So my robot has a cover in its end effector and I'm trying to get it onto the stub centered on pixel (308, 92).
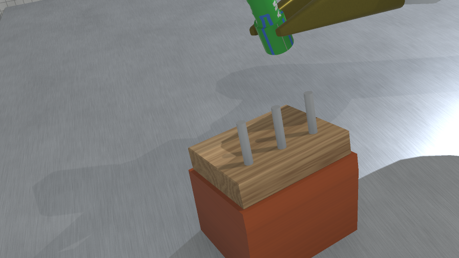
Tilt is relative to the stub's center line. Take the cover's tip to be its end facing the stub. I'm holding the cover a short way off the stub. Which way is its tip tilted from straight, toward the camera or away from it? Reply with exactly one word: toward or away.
away
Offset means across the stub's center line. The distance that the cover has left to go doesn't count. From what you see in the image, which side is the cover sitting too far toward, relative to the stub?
The left
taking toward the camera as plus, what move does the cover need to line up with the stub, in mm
-4.4 mm
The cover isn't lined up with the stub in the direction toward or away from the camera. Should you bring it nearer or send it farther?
Farther
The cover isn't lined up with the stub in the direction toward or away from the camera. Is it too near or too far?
Too near
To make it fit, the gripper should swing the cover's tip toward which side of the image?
Left
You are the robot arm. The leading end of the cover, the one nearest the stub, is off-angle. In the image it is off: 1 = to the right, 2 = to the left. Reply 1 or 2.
1
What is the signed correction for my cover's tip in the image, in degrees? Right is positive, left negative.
-10.6°
